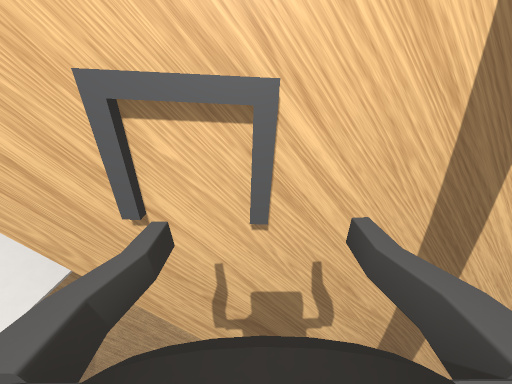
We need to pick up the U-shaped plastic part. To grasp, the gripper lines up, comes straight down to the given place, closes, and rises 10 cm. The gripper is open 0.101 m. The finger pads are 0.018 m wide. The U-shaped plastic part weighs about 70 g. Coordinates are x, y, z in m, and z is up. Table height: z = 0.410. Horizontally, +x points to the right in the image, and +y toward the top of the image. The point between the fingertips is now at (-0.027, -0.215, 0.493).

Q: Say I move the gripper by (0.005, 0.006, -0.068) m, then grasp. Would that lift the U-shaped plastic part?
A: No.

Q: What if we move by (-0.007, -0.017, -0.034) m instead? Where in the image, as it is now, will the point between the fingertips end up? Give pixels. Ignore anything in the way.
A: (249, 222)

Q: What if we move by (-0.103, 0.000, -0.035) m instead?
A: (118, 201)
